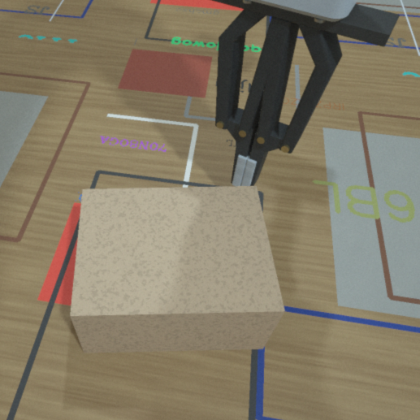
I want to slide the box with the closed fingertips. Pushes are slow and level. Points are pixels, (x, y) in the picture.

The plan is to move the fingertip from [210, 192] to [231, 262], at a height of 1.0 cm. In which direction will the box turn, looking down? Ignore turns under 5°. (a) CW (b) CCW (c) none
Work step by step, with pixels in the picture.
In the picture, it goes mostly down.
The center of mass is at [171, 268]. Projected to the push's height, it's at [170, 280].
The push's line passes right of the center of mass.
Pushing down, right of the center of mass, turns it clockwise.
Answer: a
